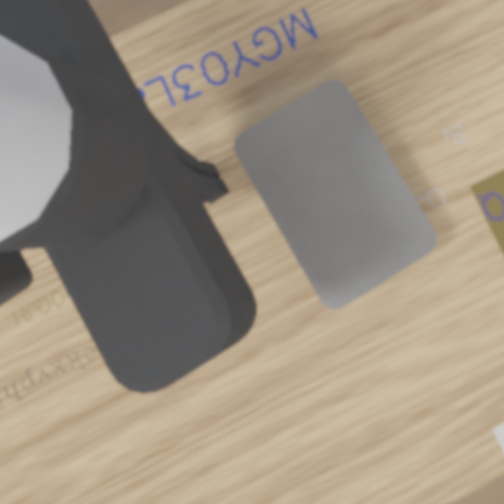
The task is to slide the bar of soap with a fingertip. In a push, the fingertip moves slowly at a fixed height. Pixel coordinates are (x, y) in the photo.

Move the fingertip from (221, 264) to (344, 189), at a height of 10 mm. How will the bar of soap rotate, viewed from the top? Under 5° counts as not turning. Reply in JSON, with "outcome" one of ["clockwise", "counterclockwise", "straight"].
{"outcome": "straight"}
